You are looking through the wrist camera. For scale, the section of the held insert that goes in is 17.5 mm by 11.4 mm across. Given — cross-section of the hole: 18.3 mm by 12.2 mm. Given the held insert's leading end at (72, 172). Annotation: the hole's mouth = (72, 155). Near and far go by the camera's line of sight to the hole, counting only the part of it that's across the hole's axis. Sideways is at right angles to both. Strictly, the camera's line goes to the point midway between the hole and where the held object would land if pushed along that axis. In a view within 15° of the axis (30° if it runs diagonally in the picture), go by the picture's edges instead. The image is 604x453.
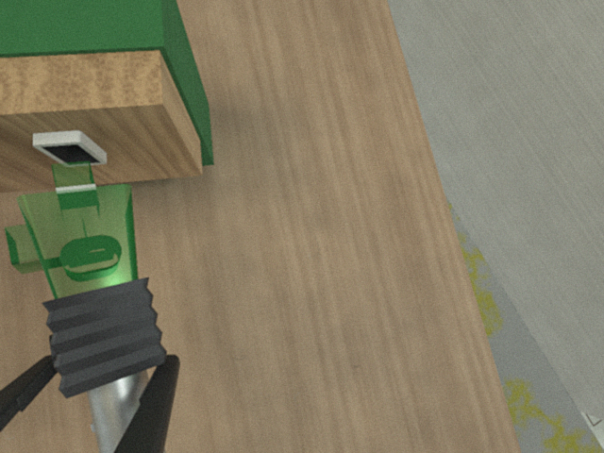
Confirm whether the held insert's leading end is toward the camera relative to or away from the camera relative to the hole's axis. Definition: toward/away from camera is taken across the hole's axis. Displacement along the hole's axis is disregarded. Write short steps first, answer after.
Leading end at (72, 172), hole at (72, 155)
Gap along the axis ≈ 8.0 mm
Pushed straight in, it lands at (71, 151)
Its miss has a component of 3.9 px toward the camera
Scale that way ≈ 1.02 px/mm
Offset = 3.9 / 1.02 = 3.8 mm
So: toward

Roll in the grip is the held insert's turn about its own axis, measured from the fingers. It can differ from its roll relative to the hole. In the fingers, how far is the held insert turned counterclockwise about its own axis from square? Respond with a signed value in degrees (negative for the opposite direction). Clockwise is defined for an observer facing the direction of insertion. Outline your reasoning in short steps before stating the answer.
Across its leading end, its midline runs from (54, 173) to (89, 170)
Square in the fingers, that would run from (57, 176) to (86, 167)
So it's rolled about 30° clockwise
So: -30

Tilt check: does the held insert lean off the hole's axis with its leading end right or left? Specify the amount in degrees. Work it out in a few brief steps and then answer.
Leading end at (72, 172)
50 mm back along its center line: (101, 307)
If it were straight, that would be at (74, 313)
The difference has a component of 27.3 px right
At about 3.44 px/mm, that's 27.3 / 3.44 = 7.9 mm
Its back end leans asin(7.9 / 50) = 9° that way, so its leading end points left
So: left, 9°

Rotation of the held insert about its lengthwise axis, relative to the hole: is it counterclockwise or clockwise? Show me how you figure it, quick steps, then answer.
Across its leading end, its midline runs from (54, 173) to (89, 170)
Matched to the hole, that would run from (56, 176) to (87, 168)
So it's rolled about 24° clockwise
So: clockwise

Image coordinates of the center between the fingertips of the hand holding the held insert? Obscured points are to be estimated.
(114, 358)

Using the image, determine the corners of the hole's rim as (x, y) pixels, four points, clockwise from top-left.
(40, 146), (77, 144), (101, 162), (68, 165)

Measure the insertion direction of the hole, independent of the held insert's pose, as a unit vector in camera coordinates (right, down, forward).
[-0.12, -0.98, 0.17]

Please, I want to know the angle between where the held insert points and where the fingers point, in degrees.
63°

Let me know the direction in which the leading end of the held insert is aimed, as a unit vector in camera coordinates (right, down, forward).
[-0.29, -0.95, 0.14]

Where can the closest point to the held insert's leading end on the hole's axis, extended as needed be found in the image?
(73, 175)

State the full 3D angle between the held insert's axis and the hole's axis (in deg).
10°
